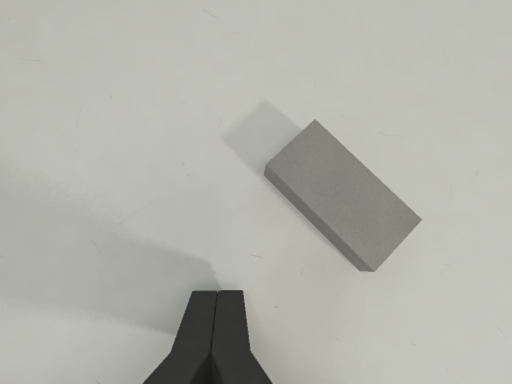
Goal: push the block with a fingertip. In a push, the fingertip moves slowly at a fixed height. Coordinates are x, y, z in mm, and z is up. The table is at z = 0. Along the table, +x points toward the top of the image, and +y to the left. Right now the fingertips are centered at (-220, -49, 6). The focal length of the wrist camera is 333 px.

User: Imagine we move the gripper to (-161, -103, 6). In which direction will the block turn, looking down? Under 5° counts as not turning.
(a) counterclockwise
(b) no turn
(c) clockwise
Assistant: c
